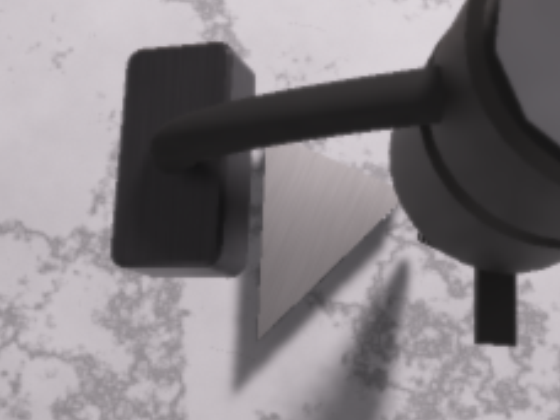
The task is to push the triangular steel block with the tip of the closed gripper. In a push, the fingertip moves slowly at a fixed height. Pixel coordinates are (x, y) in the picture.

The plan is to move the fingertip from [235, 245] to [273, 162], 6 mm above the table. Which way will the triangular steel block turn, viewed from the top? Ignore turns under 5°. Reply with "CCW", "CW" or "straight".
CW
